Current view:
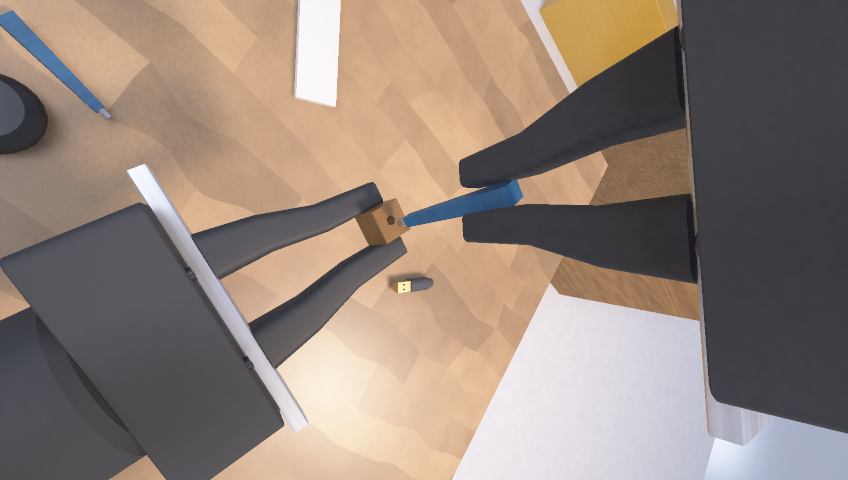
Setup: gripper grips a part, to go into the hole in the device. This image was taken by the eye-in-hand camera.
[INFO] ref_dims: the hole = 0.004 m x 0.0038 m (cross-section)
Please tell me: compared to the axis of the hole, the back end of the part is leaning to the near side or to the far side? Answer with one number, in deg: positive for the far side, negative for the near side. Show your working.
Tip at (399, 222)
50 mm back along its center line: (510, 192)
If it were straight, that would be at (490, 209)
The difference has a component of 25.6 px to the far side
At about 2.32 px/mm, that's 25.6 / 2.32 = 11.0 mm
Its back end leans asin(11.0 / 50) = 13° that way, so its tip points to the near side
So: +13
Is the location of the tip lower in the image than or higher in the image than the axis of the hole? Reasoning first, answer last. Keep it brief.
Tip at (399, 222), hole at (390, 220)
Gap along the axis ≈ 3.5 mm
Pushed straight in, it lands at (394, 223)
Its miss has a component of 3.5 px toward the bottom of the picture
Scale that way ≈ 2.5 px/mm
Offset = 3.5 / 2.5 = 1.4 mm
So: lower
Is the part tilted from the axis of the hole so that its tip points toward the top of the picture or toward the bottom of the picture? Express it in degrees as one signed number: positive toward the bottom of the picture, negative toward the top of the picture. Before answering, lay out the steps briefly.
Tip at (399, 222)
50 mm back along its center line: (510, 192)
If it were straight, that would be at (490, 209)
The difference has a component of 14.3 px toward the top of the picture
At about 3.35 px/mm, that's 14.3 / 3.35 = 4.3 mm
Its back end leans asin(4.3 / 50) = 5° that way, so its tip points toward the bottom of the picture
So: +5
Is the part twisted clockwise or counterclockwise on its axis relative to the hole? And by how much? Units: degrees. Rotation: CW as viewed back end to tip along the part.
Hard to tell from this view: probably between 5° clockwise and 26° counterclockwise. I'd look again from closer, or from another side.
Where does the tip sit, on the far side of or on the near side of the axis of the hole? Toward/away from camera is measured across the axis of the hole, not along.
far side
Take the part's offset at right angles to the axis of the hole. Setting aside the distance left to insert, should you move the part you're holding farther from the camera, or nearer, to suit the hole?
Nearer
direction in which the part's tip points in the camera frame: [-0.73, 0.16, 0.67]
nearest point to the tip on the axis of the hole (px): (395, 219)
